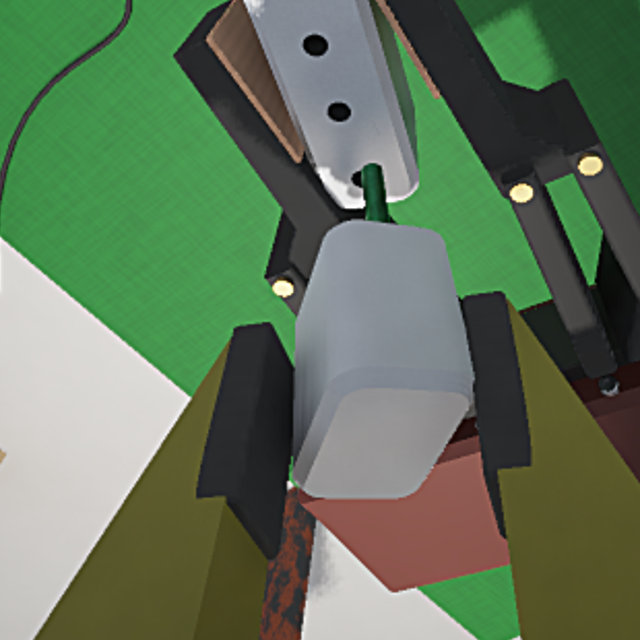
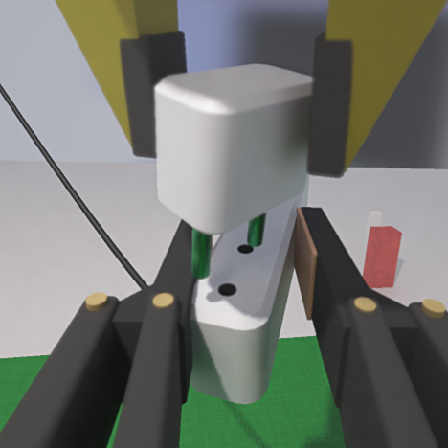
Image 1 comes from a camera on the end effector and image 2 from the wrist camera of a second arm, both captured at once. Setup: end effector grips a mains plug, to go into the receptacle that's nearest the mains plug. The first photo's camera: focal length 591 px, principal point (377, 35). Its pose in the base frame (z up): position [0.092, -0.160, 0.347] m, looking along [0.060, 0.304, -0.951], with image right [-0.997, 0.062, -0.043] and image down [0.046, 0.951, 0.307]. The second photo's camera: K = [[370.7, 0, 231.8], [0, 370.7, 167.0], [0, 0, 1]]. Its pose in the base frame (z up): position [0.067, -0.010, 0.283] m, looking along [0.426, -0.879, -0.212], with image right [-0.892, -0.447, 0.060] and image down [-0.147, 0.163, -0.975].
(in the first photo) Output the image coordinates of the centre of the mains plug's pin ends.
(359, 202)
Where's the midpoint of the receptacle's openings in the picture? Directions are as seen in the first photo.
(351, 146)
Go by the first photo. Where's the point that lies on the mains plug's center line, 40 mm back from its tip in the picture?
(378, 401)
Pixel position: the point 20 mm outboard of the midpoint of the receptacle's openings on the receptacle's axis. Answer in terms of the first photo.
(345, 216)
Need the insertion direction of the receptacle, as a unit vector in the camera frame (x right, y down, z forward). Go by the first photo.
[0.02, -0.48, 0.88]
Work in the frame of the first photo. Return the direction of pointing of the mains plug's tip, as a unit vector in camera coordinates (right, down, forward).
[-0.10, -0.51, 0.86]
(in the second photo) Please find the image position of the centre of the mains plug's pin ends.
(229, 257)
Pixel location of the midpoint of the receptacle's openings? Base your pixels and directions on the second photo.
(237, 267)
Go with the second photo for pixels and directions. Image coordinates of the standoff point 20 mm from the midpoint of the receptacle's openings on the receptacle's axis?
(236, 206)
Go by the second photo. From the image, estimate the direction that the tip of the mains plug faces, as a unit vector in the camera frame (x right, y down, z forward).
[-0.07, 0.89, 0.46]
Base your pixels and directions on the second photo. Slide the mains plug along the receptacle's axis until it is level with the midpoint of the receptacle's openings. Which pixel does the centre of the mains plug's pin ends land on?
(229, 285)
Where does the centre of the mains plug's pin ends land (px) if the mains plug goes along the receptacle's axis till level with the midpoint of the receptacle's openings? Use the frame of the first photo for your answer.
(361, 173)
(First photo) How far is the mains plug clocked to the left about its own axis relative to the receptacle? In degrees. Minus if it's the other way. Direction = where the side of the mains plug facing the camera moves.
-30
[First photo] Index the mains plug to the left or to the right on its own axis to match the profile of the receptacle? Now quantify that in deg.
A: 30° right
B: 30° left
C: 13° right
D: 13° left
B
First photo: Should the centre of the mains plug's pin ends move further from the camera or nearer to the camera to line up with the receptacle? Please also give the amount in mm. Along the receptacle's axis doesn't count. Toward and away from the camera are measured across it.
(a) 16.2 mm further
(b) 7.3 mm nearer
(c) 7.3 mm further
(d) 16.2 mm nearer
b
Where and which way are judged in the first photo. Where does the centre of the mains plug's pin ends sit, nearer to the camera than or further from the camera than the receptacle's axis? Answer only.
further
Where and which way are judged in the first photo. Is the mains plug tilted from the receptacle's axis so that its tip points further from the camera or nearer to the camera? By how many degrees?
nearer, 1°
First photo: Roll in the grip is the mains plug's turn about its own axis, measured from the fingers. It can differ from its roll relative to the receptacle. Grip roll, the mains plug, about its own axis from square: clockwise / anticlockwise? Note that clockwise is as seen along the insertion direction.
clockwise
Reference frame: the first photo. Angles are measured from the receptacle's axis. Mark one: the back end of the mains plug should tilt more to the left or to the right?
left
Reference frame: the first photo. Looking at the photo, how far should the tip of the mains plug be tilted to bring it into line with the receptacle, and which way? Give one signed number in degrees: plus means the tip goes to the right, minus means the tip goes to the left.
7°
